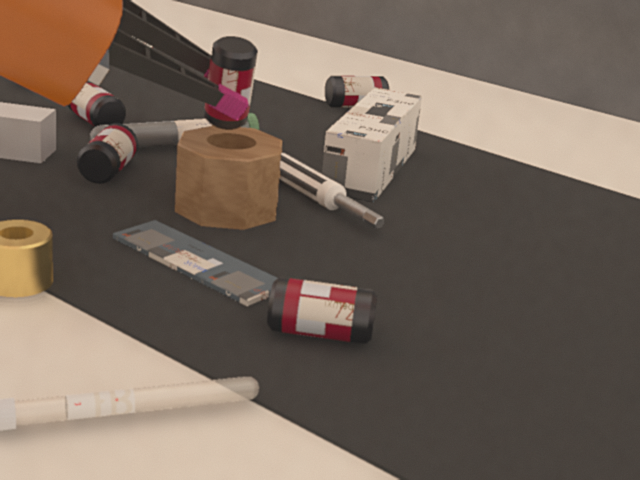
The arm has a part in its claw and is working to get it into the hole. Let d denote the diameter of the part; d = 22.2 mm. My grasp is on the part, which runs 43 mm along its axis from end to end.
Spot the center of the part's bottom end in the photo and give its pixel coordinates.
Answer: (225, 120)

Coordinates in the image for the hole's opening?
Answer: (231, 141)

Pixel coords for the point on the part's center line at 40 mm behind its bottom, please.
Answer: (235, 49)

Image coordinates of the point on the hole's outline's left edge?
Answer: (206, 139)

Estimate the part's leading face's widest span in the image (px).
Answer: 36 px

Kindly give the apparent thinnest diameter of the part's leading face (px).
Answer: 18 px

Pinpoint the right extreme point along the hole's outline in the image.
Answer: (256, 142)

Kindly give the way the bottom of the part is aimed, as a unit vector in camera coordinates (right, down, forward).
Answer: [-0.18, 0.79, 0.59]

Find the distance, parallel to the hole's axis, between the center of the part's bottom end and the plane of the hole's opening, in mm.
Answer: 9.9 mm

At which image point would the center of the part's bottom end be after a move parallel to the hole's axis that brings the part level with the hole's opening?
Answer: (224, 139)

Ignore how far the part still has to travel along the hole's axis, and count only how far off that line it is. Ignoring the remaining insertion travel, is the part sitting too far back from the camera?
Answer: Yes.

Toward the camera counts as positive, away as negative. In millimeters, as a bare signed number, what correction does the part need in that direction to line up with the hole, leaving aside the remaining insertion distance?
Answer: 2.4

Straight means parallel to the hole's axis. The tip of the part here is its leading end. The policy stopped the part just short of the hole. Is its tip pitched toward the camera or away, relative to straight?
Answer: Its tip is pitched away from the camera.
